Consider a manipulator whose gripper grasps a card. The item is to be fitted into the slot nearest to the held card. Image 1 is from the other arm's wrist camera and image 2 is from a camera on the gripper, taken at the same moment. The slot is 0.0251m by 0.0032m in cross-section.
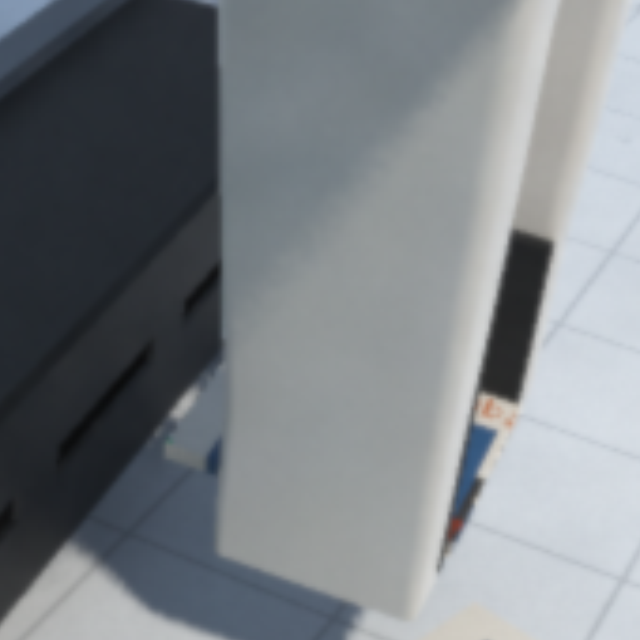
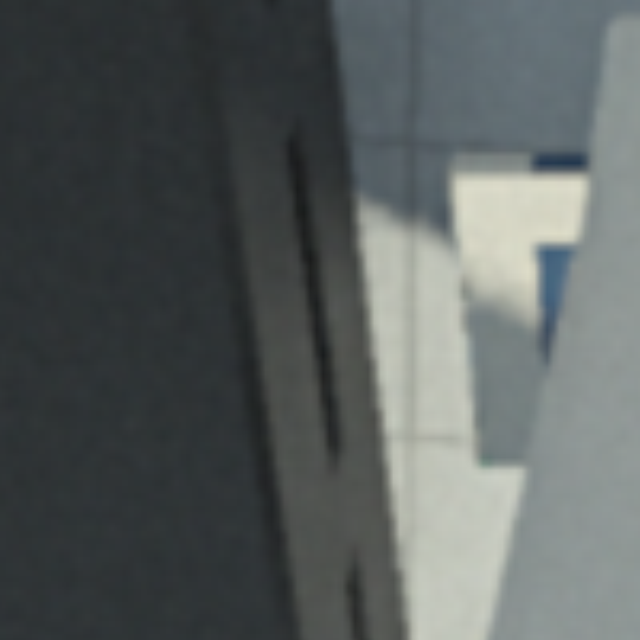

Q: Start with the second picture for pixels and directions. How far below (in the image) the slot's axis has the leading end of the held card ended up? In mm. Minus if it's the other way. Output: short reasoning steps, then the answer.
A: Leading end at [466, 317], slot at [316, 302]
Gap along the axis ≈ 10.8 mm
Pushed straight in, it lands at [297, 320]
Its miss has a component of 17.4 px toward the bottom of the picture
Scale that way ≈ 15.61 px/mm
Offset = 17.4 / 15.61 = 1.1 mm
So: 1.1
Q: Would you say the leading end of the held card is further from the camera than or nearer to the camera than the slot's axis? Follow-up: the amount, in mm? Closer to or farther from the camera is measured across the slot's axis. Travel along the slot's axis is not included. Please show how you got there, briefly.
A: The second picture: leading end at [466, 317], slot at [316, 302]
The first picture: leading end at [209, 384], slot at [107, 402]
Let g be the gap along the axis, d the offset away from the second picture's camera, and s the offset downward in the second picture
s ≈ 1.1 mm
In the second picture it looks 9.3 mm out along the axis: 0.97 g + 0.22 d = 9.3
In the first picture it looks -5.3 mm across the axis (down is positive): 1.0 d + 0.04 s = -5.3
Solving: g = 10.8 mm, d = -5.3 mm
So: 5.3 mm nearer
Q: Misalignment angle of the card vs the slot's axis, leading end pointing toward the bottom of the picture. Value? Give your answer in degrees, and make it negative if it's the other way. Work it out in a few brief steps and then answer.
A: Leading end at [466, 317]
10 mm back along its center line: [624, 317]
If it were straight, that would be at [623, 315]
The difference has a component of 2.1 px toward the bottom of the picture
At about 15.96 px/mm, that's 2.1 / 15.96 = 0.1 mm
Its rear end leans asin(0.1 / 10) = 1° that way, so its leading end points toward the top of the picture
So: -1
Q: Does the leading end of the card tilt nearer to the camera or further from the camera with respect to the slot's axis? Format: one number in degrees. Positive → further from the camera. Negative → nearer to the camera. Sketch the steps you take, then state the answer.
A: If it were straight, the card would be seen about 81° from end-on
It's seen about 82° from end-on
Its rear end leans 82 - 81 = 1° further from the camera, so its leading end points nearer to the camera
So: -1
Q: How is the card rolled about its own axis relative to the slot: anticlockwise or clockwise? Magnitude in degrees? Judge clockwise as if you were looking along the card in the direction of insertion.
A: 7° anticlockwise
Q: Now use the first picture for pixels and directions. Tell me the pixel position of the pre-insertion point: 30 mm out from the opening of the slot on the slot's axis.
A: [363, 485]
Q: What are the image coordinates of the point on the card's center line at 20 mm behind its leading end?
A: [381, 443]
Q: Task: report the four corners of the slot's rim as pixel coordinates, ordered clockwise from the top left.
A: [153, 339], [151, 362], [58, 471], [60, 447]
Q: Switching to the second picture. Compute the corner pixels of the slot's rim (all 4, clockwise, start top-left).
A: [299, 123], [341, 442], [332, 471], [289, 148]
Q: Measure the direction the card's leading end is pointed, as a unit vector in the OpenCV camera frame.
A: [-1.00, 0.00, 0.00]
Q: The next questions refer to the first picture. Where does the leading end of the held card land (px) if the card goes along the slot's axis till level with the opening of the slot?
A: [119, 356]
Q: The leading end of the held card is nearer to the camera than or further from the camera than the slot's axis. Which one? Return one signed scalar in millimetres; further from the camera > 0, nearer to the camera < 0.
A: -1.2
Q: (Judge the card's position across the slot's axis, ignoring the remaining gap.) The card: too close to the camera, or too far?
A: Too close
